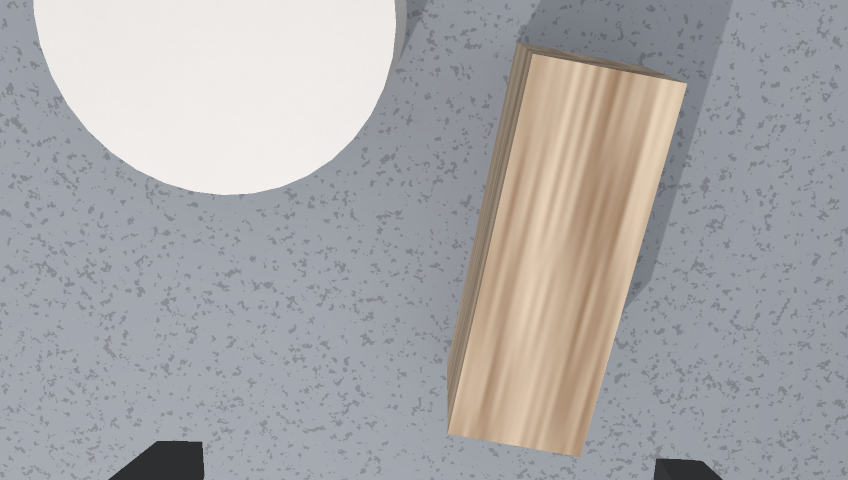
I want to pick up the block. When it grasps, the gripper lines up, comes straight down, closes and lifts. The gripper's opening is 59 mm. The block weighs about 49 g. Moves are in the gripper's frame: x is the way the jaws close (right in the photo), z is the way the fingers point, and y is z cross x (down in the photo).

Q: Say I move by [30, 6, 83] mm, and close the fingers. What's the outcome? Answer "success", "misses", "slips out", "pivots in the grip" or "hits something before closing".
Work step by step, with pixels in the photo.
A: Open fingertips: [434, 284] and [689, 292]
Their height above the table: 13 mm
Way in: clear.
The fingers overlap it by 21 mm from their tips.
Width at the pads: 30 mm
Once gripped, the pads press on it head-on.
Weight: about 49 g
Center of mass: [548, 245], 12 mm horizontally from the middle of where it's gripped
The pads can hold that.
Answer: success

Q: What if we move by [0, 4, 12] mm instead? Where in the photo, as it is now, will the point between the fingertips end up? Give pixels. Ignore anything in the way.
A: [427, 444]
